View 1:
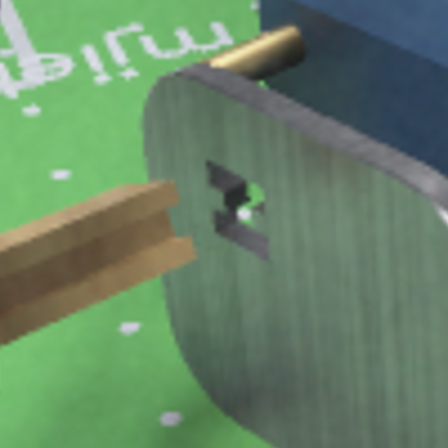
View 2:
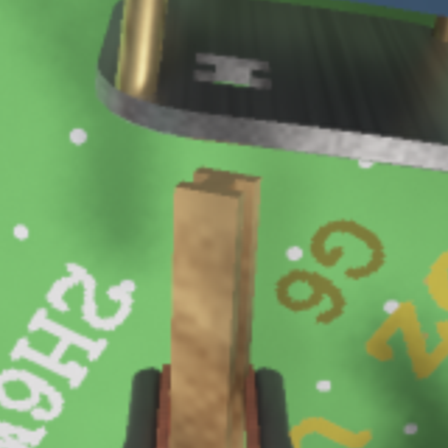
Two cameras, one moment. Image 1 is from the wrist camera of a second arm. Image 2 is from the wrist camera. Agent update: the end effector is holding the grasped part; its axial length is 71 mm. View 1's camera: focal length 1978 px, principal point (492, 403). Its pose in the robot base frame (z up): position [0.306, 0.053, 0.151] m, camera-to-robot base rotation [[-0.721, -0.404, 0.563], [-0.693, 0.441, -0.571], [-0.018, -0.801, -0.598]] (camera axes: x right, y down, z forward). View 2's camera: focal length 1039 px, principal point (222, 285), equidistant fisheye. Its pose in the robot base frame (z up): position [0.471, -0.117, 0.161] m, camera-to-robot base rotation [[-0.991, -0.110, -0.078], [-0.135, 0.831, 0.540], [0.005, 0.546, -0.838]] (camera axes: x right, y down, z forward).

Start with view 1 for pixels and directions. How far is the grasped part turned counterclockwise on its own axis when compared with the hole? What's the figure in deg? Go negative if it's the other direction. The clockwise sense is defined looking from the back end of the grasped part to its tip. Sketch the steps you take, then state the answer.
Across its tip, its midline runs from (147, 182) to (171, 259)
Matched to the hole, that would run from (158, 184) to (160, 257)
So it's rolled about 23° counterclockwise
=> 23

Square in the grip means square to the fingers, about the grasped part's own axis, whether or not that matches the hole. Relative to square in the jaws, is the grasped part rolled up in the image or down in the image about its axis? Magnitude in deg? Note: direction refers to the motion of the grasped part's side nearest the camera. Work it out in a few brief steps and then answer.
Across its tip, its midline runs from (147, 182) to (171, 259)
Square in the fingers, that would run from (158, 184) to (160, 257)
So it's rolled about 22° up in the image
=> 22° up

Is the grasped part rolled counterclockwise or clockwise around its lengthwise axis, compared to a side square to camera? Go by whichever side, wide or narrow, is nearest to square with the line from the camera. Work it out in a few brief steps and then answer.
Across its tip, its midline runs from (147, 182) to (171, 259)
Square to the camera, that would run from (142, 183) to (176, 258)
So it's rolled about 12° clockwise
=> Clockwise

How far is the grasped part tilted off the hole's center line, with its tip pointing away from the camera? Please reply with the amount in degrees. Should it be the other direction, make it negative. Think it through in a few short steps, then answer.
If it were straight, the grasped part would be seen about 61° from end-on
It's seen about 53° from end-on
Its back end leans 61 - 53 = 8° toward the camera, so its tip points away from the camera
=> 8

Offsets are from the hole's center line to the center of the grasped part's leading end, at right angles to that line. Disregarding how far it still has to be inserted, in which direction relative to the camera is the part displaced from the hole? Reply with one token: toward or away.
toward

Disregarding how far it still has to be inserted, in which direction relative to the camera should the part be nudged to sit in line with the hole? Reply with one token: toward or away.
away
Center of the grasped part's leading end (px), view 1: (159, 221)
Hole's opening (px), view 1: (238, 210)
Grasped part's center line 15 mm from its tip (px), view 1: (53, 266)
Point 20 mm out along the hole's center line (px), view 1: (96, 282)
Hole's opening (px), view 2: (229, 96)
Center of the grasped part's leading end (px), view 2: (218, 181)
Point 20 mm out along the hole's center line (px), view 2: (209, 227)
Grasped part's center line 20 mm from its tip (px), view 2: (213, 314)
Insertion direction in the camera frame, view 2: [0.14, -0.83, -0.54]
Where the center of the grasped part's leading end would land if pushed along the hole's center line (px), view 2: (229, 107)
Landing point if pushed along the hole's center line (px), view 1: (235, 183)

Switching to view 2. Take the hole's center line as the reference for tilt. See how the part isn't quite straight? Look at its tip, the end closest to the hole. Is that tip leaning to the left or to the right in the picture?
Left

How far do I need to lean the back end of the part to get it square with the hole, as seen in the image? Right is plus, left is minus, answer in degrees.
-6°

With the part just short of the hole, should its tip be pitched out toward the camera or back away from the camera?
Out toward the camera
